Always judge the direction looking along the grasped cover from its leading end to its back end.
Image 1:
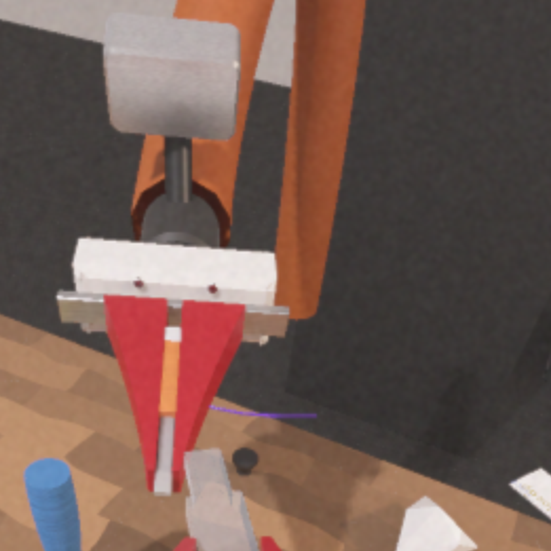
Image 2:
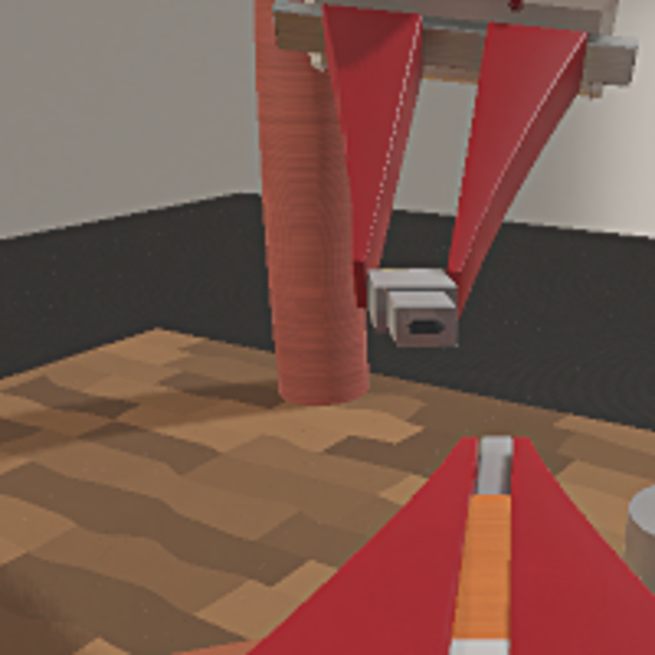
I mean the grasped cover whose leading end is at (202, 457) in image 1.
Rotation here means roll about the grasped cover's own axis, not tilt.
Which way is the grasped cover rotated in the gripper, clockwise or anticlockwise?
Anticlockwise

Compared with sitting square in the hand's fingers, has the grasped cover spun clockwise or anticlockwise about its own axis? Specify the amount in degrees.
Anticlockwise, 5.2 degrees

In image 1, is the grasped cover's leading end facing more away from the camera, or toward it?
Away
